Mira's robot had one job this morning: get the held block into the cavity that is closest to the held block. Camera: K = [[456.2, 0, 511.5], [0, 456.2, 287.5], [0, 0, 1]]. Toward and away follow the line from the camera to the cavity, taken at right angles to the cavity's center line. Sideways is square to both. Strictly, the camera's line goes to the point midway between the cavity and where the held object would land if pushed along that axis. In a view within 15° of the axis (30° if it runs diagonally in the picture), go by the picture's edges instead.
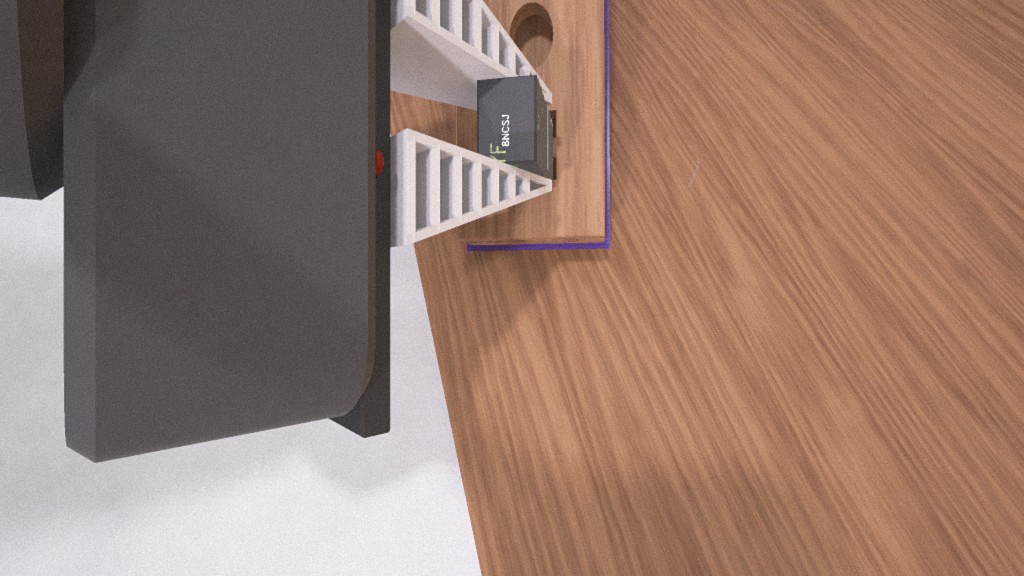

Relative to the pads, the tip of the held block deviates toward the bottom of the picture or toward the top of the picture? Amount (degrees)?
0°
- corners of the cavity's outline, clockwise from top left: (506,113), (556,109), (556,180), (507,182)
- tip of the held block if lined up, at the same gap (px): (530,143)
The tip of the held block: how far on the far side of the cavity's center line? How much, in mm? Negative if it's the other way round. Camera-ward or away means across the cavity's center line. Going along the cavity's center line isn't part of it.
-4.1
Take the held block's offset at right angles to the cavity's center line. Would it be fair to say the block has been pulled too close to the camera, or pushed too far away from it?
pulled
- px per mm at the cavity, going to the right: 3.3
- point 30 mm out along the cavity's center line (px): (514,109)
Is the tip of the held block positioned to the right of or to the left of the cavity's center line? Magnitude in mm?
2.2 mm left
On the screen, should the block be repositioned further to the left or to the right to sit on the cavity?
It should be repositioned further to the right.
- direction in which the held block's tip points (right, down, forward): [0.20, 0.00, 0.98]
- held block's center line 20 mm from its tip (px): (516,138)
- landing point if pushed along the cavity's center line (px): (530,161)
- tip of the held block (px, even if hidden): (529,159)
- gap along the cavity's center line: 2.6 mm
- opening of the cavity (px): (531,146)
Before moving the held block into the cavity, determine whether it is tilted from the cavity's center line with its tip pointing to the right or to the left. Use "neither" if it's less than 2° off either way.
neither
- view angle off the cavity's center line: 19°
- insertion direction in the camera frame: [0.18, 0.00, 0.98]
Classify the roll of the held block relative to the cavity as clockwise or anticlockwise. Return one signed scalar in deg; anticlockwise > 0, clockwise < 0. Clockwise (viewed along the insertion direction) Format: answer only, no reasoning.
0
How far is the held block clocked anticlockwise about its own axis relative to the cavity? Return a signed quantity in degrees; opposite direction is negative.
0
